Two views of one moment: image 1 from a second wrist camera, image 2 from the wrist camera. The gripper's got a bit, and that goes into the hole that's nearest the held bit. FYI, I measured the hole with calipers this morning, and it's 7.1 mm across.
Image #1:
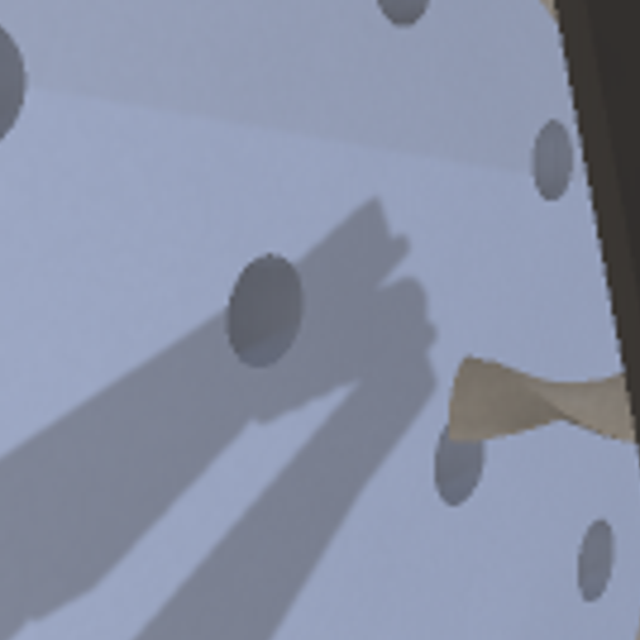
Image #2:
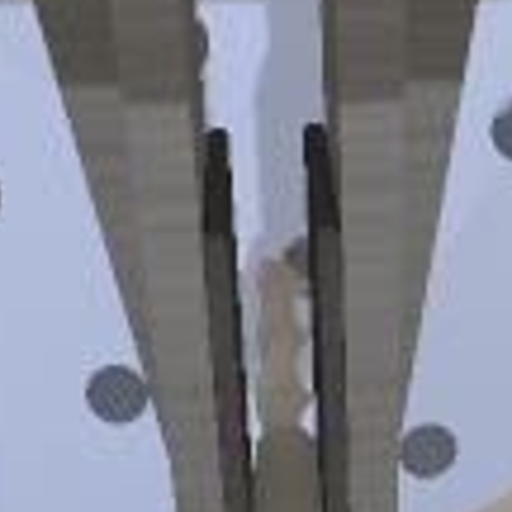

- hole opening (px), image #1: x=266, y=310
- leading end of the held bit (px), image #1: x=459, y=399
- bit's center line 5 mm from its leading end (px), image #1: x=541, y=400
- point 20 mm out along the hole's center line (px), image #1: x=579, y=301
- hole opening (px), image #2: x=312, y=266
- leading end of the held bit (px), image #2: x=282, y=275
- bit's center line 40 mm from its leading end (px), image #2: x=286, y=458
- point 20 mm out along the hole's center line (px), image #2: x=332, y=335
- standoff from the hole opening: 13 mm
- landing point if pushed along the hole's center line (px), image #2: x=272, y=231
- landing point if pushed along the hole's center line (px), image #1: x=247, y=405
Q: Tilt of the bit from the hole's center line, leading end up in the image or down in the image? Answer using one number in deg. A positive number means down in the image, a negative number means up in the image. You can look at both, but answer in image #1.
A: -3
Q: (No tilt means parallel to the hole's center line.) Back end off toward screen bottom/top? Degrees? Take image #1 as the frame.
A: Toward screen bottom, 3°
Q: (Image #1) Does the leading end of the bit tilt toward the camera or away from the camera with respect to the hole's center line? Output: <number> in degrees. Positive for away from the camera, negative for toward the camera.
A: -4
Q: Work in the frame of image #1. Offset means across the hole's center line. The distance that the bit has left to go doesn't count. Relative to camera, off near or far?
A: Near
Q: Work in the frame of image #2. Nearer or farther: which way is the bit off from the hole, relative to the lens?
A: Nearer
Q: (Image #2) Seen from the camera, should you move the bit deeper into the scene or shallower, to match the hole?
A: Deeper
